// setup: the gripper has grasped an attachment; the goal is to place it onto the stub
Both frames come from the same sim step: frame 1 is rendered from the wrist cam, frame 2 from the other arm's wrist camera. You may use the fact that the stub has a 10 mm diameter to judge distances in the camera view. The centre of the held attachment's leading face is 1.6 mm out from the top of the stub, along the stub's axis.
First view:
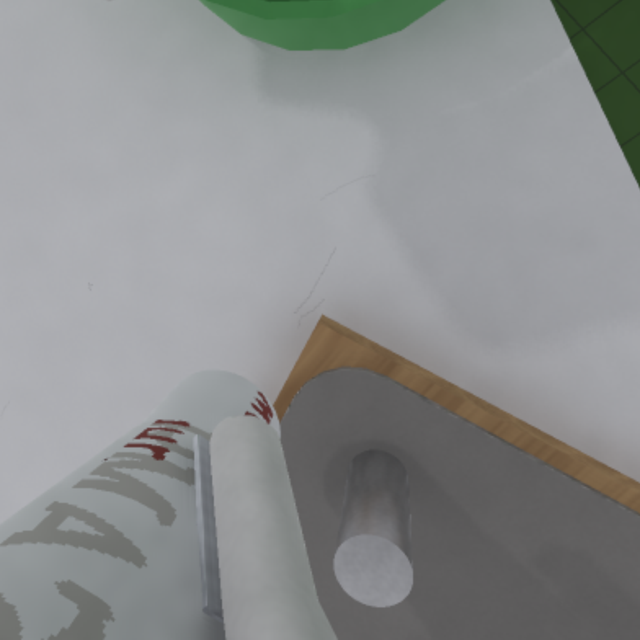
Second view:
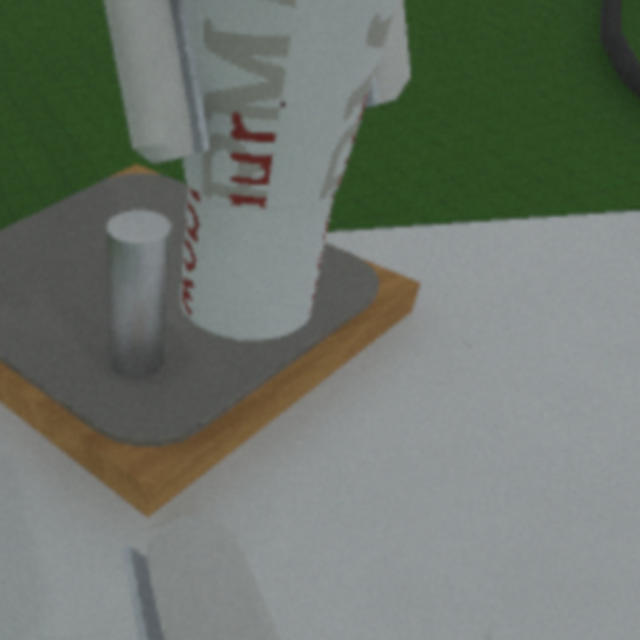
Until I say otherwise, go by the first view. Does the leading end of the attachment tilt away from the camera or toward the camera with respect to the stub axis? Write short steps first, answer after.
If it were straight, the attachment would be seen about 27° from end-on
It's seen about 28° from end-on
Its rear end leans 28 - 27 = 1° away from the camera, so its leading end points toward the camera
=> toward
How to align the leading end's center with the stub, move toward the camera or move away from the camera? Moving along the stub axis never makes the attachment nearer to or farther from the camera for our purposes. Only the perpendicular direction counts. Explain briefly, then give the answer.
The first view: leading end at [220, 427], stub at [372, 570]
The second view: leading end at [244, 304], stub at [138, 226]
Let g be the gap along the axis, d the offset away from the first view's camera, and s the offset to the right in the first view
s ≈ -24.3 mm
In the first view it looks -13.7 mm out along the axis: 0.54 g + 0.82 d + 0.2 s = -13.7
In the second view it looks -10.2 mm out along the axis: 0.86 g + 0.43 d + 0.27 s = -10.2
Solving: g = 1.7 mm, d = -11.9 mm
=> away
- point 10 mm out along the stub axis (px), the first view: [369, 621]
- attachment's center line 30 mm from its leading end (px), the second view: [274, 72]
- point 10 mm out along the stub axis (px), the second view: [140, 167]
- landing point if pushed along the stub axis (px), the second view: [243, 314]
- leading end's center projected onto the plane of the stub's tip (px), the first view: [223, 422]
